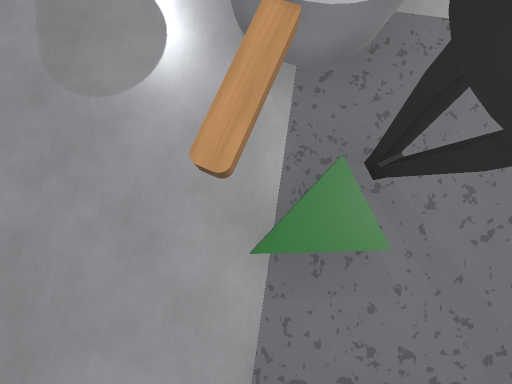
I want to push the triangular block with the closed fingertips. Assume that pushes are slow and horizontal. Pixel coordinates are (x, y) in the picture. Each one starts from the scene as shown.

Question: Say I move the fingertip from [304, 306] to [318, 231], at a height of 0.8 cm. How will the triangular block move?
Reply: It slides along with almost no turn.

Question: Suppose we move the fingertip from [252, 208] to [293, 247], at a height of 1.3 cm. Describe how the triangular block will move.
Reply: It slides, and turns counterclockwise by about 35° (seen from above).

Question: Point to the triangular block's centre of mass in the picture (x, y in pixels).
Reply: [323, 219]
